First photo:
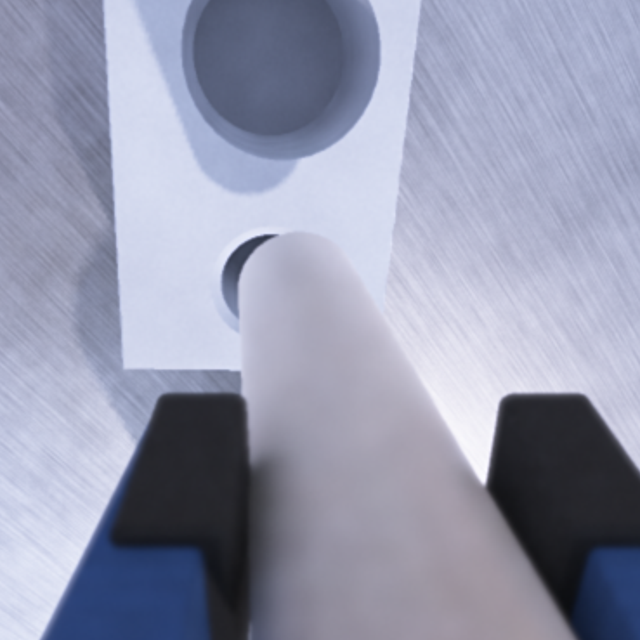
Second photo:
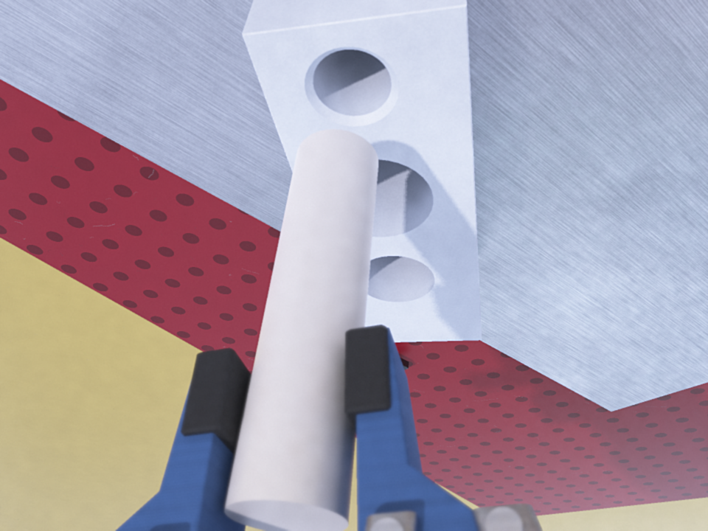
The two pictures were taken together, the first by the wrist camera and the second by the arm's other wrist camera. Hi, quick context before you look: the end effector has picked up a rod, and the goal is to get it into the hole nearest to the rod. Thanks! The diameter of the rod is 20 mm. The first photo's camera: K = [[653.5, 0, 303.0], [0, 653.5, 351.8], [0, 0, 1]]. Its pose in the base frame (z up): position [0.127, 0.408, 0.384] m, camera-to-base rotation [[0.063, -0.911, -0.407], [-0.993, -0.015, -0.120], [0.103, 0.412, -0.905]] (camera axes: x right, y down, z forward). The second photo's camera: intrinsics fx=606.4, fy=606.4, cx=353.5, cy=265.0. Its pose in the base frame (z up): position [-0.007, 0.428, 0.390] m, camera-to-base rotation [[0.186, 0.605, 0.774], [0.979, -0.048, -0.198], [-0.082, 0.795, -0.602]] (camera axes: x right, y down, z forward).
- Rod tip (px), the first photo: (298, 290)
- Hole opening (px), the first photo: (272, 286)
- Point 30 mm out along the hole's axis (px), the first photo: (283, 348)
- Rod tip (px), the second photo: (337, 161)
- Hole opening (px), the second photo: (351, 89)
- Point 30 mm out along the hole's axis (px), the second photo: (340, 171)
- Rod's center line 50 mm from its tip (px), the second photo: (312, 339)
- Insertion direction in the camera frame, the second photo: [0.08, -0.79, 0.60]
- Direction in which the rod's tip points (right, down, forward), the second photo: [0.08, -0.79, 0.60]
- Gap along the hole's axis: 19.8 mm
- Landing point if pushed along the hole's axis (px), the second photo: (344, 109)
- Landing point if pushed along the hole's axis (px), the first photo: (288, 257)
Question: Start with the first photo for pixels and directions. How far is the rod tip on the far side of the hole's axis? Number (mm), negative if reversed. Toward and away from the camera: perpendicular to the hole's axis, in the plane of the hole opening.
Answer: -5.1
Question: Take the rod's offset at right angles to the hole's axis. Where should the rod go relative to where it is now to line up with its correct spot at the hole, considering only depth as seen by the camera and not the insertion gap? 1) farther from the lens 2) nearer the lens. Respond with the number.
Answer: 1
